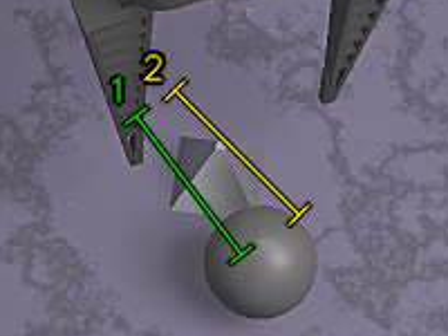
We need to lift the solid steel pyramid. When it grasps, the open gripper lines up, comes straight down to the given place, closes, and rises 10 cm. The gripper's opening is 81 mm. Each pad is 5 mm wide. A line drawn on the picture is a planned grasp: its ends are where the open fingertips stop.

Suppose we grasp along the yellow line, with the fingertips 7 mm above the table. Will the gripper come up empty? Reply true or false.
true
